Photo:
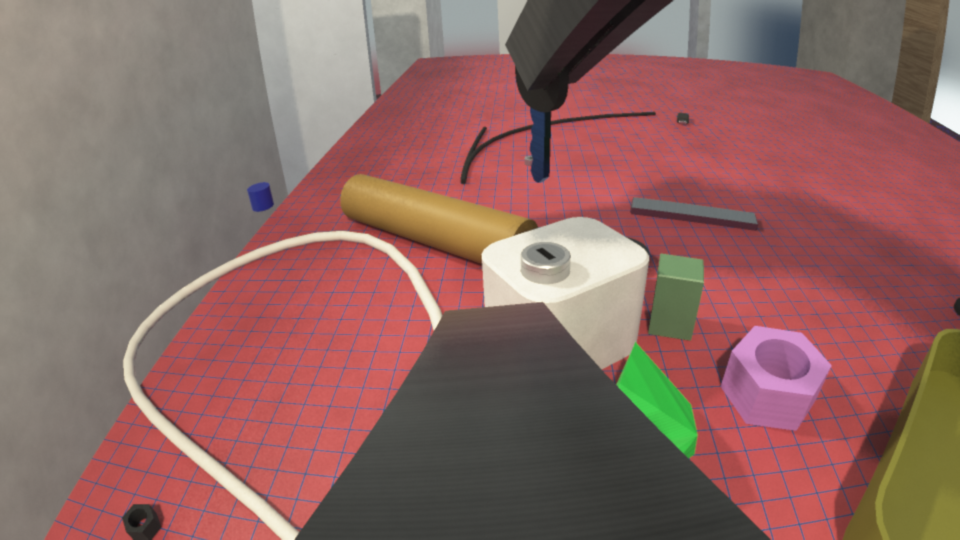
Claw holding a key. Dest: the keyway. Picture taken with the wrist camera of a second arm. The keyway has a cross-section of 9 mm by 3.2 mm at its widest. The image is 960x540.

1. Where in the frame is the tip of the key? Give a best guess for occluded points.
(539, 181)
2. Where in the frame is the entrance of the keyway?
(545, 253)
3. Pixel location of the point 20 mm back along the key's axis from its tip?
(540, 128)
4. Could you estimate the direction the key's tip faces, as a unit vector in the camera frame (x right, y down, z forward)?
[0.03, 0.82, 0.57]
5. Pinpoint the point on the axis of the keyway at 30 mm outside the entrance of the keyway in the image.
(546, 179)
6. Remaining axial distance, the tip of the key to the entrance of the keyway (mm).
28 mm
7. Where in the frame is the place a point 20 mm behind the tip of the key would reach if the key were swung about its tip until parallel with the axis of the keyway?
(538, 127)
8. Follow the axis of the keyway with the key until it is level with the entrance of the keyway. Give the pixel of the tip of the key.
(539, 248)
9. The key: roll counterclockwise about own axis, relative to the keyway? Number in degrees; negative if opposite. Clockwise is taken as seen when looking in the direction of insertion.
+1.1
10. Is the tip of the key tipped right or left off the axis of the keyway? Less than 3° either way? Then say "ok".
ok
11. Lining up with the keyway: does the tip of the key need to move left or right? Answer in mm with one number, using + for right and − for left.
+3
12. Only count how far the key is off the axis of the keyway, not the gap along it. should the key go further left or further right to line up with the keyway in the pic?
further right
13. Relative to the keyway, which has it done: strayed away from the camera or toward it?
away
